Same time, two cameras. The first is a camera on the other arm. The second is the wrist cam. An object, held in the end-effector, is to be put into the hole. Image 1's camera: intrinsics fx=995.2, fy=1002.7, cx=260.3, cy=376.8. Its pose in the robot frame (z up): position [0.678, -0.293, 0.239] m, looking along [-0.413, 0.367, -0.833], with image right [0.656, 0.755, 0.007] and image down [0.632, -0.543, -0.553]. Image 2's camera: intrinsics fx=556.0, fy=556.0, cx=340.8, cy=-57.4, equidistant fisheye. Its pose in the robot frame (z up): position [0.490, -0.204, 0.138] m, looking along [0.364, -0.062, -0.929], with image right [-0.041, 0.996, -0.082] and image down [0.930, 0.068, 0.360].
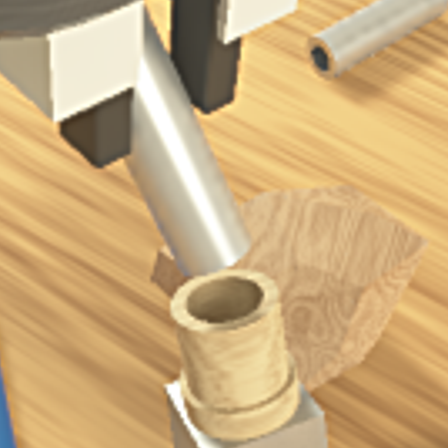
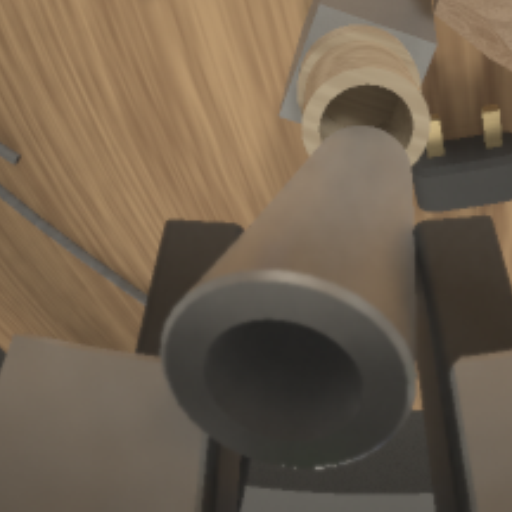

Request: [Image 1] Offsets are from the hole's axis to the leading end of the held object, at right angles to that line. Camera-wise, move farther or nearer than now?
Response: Farther

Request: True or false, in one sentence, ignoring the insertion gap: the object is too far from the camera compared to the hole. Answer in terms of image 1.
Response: False, it is not too far from the camera.

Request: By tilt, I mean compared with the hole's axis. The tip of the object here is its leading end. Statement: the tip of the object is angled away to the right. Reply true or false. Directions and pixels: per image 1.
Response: true

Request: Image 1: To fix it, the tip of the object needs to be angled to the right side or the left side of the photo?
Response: It needs to be angled to the left side.

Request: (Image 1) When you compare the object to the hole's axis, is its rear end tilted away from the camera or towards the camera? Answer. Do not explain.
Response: Away

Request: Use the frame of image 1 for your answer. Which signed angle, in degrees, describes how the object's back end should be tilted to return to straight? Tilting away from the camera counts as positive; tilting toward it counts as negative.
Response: -6°
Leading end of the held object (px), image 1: x=215, y=253
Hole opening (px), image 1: x=224, y=299
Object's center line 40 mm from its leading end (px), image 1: x=136, y=90
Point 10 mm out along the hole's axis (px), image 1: x=217, y=263
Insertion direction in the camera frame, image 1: [0.12, 0.77, 0.63]
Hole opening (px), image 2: x=366, y=128
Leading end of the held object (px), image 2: x=360, y=174
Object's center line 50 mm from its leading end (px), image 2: x=315, y=299
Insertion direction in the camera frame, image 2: [-0.03, -0.06, 1.00]
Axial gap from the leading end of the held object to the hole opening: 14.8 mm
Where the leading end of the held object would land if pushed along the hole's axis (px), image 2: x=356, y=141
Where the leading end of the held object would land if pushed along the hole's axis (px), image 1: x=225, y=307

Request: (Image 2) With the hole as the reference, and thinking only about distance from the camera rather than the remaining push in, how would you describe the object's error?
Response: Further from the camera than the target

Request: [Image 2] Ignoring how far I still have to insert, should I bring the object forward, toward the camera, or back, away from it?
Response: I should bring it forward.

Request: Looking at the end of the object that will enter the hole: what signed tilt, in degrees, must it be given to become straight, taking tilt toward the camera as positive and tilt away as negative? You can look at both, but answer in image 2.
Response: 15°

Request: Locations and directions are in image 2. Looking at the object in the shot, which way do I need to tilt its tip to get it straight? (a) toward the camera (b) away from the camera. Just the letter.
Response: a
